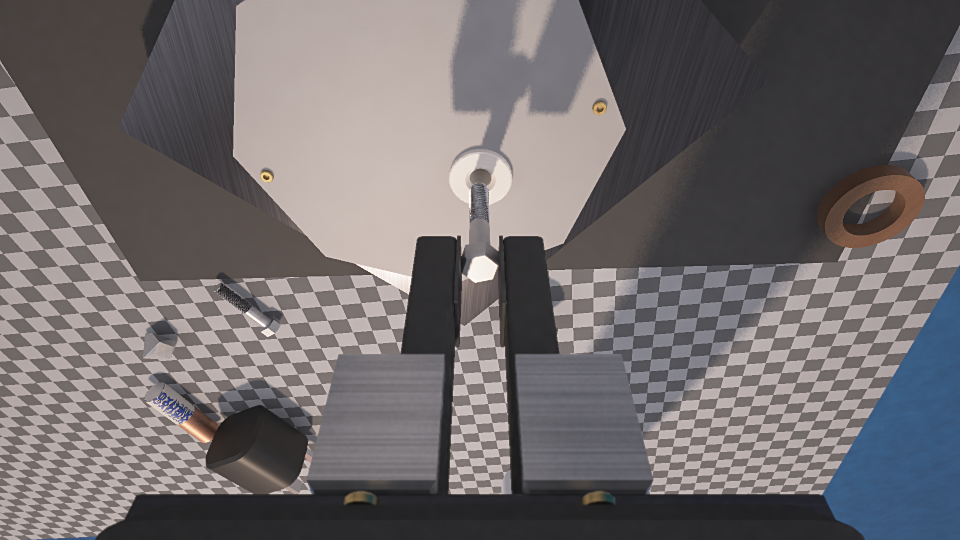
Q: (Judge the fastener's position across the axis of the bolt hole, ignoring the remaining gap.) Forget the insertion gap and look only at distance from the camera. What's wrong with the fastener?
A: Too far from the camera.
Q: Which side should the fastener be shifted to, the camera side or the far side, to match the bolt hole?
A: The camera side, 2 mm.
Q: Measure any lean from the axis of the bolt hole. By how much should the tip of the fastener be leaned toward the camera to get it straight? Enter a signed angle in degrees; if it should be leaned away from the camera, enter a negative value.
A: 2°
